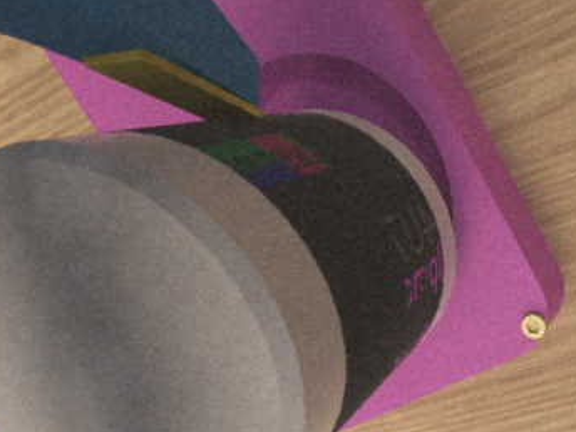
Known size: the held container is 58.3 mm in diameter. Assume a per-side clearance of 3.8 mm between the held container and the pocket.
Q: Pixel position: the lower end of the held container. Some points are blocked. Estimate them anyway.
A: (337, 243)
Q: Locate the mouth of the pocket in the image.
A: (324, 202)
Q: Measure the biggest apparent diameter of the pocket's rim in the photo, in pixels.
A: 287 px
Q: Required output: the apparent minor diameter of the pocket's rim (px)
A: 232 px
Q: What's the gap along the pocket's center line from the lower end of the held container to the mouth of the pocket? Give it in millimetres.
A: 9.1 mm
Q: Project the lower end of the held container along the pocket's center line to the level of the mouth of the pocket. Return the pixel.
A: (357, 234)
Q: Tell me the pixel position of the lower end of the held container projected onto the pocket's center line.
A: (302, 209)
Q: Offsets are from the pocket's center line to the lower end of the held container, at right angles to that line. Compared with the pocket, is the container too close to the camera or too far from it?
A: Too close
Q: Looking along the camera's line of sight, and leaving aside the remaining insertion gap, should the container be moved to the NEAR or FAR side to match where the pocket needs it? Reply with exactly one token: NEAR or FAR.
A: FAR
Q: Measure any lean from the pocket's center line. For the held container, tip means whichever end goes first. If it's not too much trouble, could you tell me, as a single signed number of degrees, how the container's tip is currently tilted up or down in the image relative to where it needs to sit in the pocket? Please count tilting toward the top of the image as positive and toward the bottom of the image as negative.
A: +2°
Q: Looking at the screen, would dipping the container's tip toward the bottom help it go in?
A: Yes
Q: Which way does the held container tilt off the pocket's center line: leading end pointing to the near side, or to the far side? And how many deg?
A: Far side, 3 degrees
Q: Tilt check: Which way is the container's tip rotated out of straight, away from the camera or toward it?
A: The tip is rotated 3° away from the camera.
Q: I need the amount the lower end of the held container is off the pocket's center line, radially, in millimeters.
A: 10.9 mm
